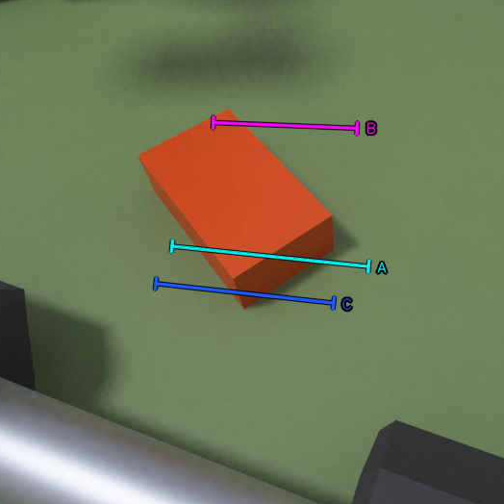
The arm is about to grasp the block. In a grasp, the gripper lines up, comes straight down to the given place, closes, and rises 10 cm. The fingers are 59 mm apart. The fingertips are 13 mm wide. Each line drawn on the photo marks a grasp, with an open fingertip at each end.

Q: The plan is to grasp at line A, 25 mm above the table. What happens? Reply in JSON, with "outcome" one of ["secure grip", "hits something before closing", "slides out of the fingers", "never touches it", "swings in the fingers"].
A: {"outcome": "never touches it"}
